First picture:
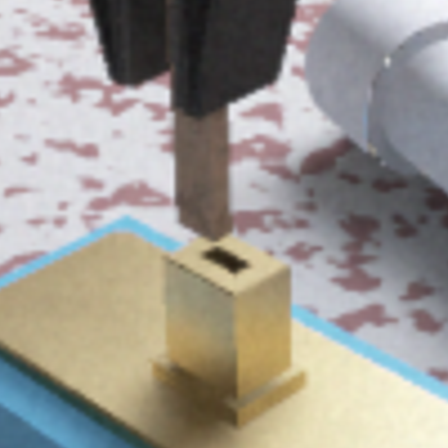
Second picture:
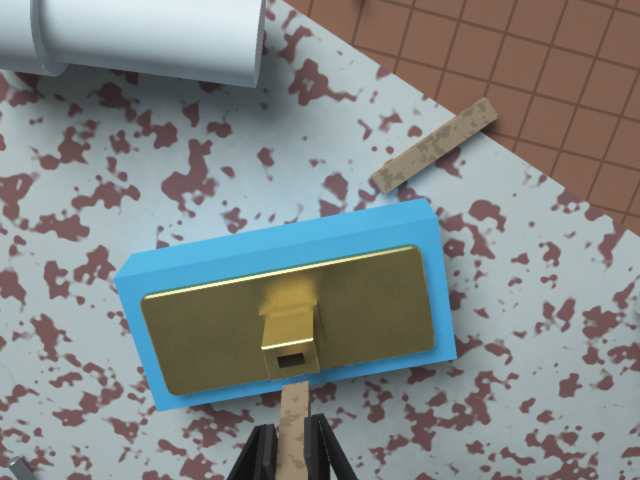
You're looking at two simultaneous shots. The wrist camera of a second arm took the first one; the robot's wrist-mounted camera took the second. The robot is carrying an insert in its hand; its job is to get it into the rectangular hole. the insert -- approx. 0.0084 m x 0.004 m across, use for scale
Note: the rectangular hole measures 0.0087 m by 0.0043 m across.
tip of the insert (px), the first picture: (204, 231)
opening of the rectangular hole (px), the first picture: (225, 259)
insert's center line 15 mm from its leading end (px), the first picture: (201, 147)
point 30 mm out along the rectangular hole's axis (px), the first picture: (221, 94)
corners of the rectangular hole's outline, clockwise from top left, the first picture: (198, 255), (216, 245), (254, 264), (235, 275)
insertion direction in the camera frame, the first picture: [0.03, 0.82, 0.57]
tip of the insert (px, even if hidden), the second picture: (296, 387)
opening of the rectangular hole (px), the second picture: (291, 360)
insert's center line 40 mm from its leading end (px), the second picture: (293, 473)
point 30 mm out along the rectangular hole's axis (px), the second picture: (288, 415)
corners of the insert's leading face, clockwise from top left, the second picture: (284, 386), (307, 381), (309, 389), (286, 393)
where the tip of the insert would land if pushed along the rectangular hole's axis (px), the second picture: (297, 373)
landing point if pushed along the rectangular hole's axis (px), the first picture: (206, 274)

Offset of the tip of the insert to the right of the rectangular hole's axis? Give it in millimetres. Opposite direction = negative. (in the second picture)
+2.1

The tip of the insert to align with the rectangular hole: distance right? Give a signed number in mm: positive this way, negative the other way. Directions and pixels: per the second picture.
-2.1

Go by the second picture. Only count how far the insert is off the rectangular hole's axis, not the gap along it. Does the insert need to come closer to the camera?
Yes.

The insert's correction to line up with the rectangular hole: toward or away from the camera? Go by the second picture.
Toward

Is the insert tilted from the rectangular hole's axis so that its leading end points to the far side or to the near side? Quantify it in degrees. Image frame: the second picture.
0°

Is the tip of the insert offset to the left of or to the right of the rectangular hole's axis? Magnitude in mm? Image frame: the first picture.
left, 3.3 mm

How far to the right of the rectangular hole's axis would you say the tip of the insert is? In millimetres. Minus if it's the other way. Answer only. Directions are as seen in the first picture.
-3.3
